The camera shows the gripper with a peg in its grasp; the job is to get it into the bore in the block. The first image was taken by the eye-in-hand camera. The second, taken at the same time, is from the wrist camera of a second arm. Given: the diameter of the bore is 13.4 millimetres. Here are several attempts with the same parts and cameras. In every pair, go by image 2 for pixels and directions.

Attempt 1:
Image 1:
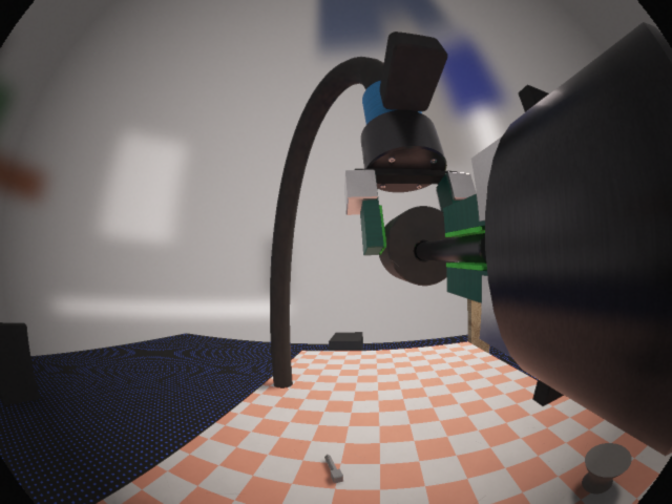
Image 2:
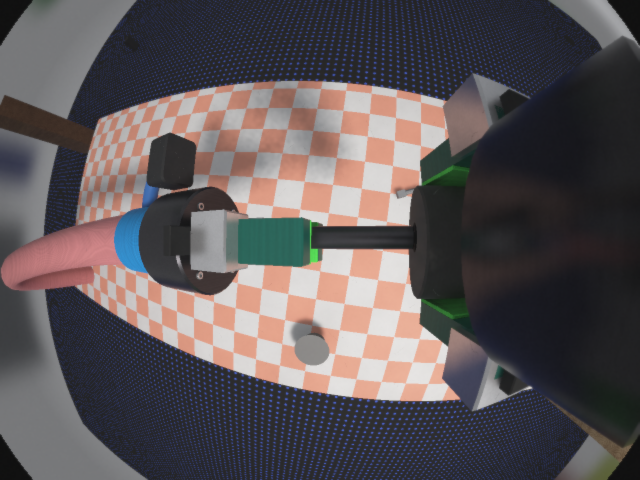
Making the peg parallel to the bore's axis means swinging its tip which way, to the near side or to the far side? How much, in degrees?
0°

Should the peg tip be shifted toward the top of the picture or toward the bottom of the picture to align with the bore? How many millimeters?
0.2 mm up

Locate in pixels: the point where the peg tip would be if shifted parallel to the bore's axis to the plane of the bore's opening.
[414, 237]

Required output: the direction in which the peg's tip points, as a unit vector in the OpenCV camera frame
[0.97, 0.00, -0.24]

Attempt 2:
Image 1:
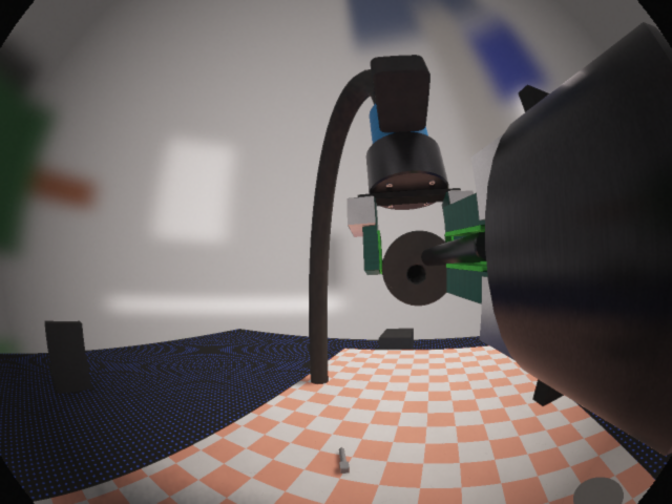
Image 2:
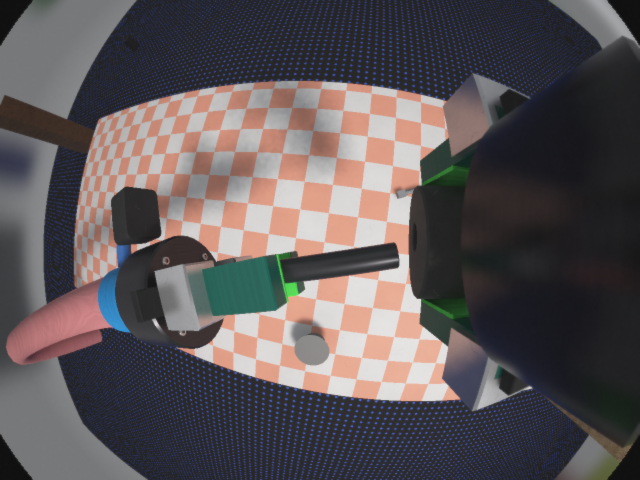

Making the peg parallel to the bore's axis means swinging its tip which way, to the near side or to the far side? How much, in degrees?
4° to the near side

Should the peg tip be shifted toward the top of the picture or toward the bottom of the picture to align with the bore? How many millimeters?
8.4 mm up

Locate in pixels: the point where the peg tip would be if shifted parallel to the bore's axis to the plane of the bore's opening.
[418, 255]

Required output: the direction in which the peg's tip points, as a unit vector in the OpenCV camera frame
[0.97, -0.15, -0.16]

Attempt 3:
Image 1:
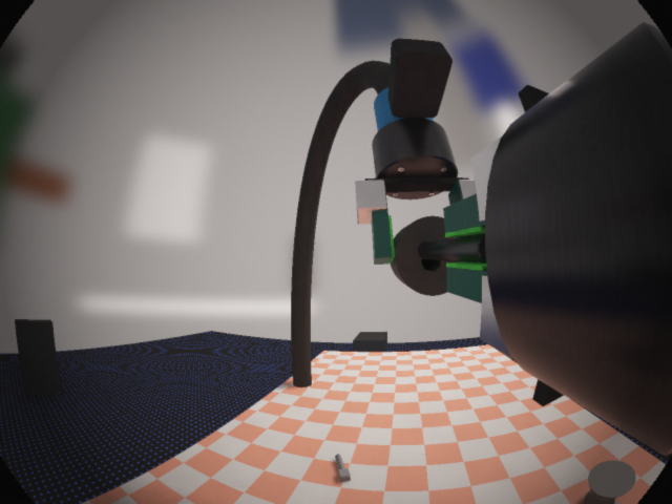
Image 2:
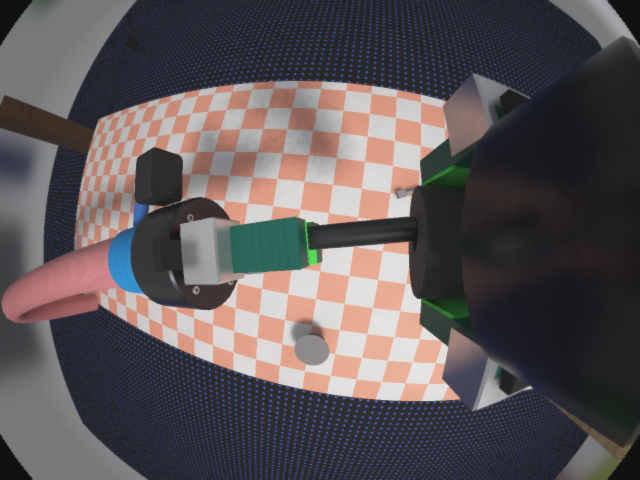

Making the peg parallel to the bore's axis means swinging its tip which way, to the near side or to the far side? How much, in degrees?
0°

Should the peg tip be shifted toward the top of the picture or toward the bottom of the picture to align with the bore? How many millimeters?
4.3 mm down

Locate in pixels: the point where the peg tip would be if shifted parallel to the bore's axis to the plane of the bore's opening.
[417, 228]

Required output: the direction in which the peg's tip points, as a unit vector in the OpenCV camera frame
[0.96, -0.09, -0.25]

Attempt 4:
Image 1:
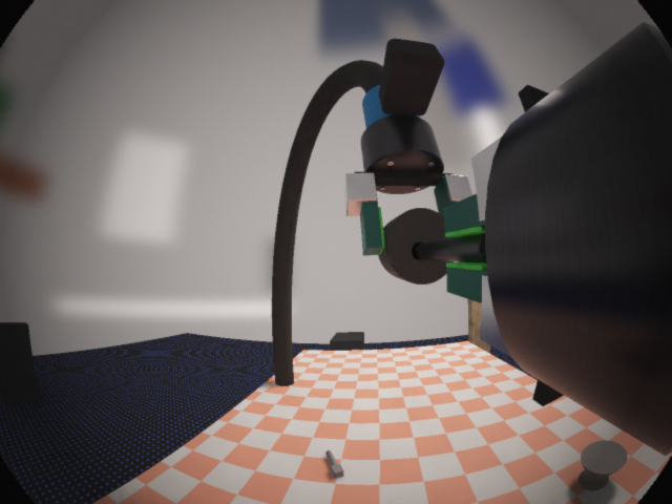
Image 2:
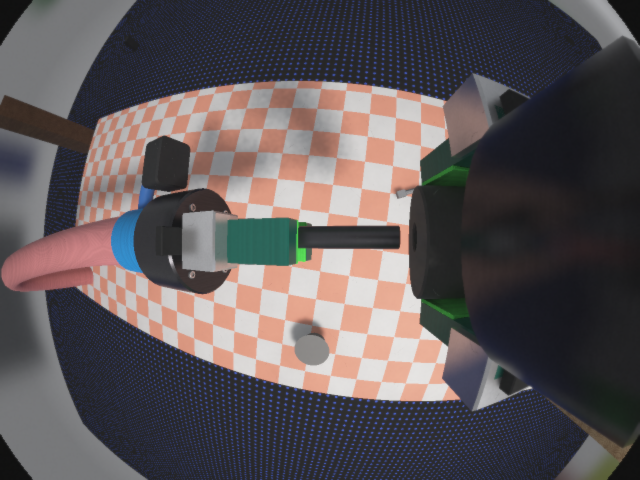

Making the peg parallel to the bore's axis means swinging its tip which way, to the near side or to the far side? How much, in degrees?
0°

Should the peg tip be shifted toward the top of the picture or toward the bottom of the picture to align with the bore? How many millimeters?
0.0 mm

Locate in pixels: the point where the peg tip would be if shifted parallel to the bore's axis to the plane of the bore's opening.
[414, 237]

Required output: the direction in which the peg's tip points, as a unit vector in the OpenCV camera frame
[0.97, 0.00, -0.24]
